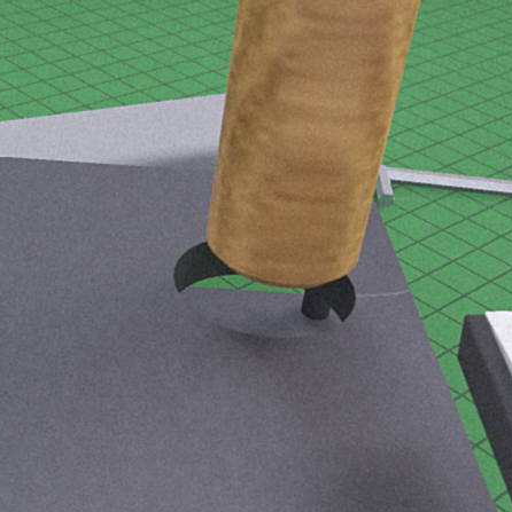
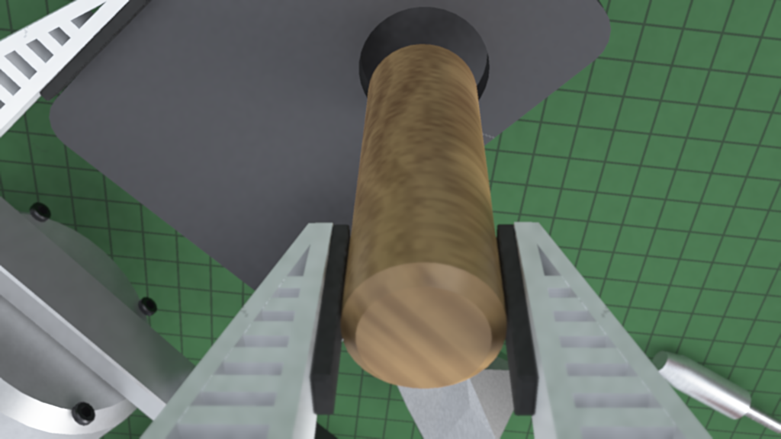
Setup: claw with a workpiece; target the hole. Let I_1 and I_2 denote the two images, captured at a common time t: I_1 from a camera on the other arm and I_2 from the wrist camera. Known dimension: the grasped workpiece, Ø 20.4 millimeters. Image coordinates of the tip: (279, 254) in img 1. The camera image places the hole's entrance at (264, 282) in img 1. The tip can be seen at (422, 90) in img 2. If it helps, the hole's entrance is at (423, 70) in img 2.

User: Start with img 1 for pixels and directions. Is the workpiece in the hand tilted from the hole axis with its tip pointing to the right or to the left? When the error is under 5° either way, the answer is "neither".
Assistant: neither
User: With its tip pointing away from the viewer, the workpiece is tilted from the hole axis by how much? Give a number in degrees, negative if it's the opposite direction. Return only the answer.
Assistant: 0
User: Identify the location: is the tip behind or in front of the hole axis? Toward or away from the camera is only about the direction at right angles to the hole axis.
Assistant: in front
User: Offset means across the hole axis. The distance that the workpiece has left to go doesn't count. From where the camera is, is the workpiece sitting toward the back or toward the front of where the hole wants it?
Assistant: front
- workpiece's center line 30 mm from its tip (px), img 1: (320, 40)
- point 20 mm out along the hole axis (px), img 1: (287, 153)
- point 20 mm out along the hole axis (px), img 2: (424, 117)
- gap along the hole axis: 5.6 mm
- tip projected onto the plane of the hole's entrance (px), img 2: (422, 78)
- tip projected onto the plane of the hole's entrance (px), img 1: (273, 289)
